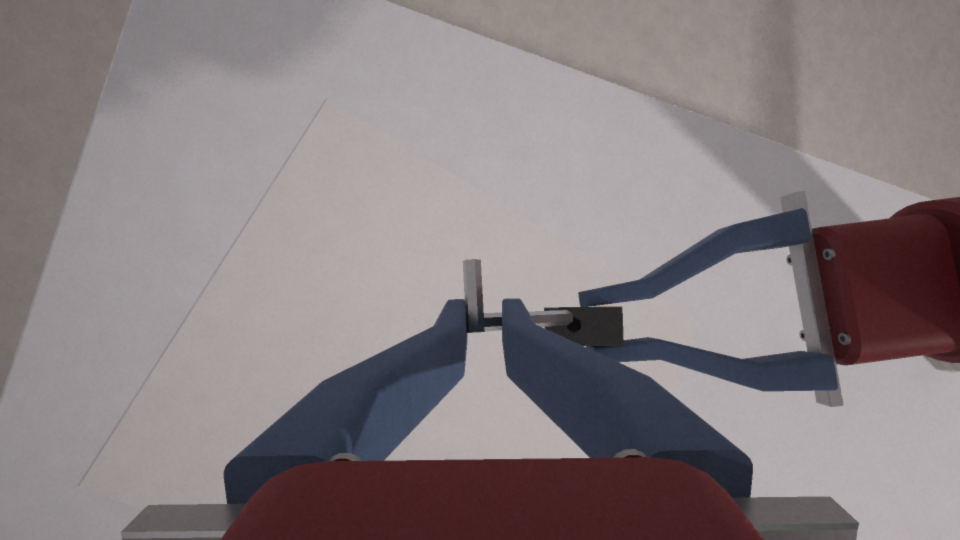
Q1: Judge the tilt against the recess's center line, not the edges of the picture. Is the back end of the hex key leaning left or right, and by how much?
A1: Left, 31°
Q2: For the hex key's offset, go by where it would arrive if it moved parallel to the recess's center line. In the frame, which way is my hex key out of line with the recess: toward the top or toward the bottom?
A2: top
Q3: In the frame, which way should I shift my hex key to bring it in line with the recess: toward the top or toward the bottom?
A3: bottom
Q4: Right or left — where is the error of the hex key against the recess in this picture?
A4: Left
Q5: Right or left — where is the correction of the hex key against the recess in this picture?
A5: Right
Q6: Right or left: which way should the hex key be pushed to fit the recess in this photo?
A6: It should be pushed to the right.
